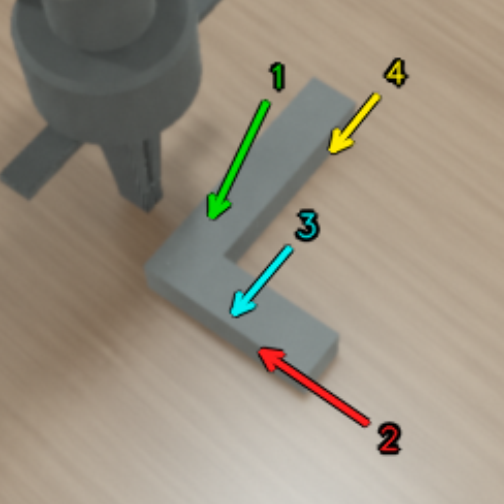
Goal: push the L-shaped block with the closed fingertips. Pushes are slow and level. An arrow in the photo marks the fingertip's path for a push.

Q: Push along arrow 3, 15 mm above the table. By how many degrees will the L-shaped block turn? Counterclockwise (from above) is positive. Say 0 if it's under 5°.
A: -6
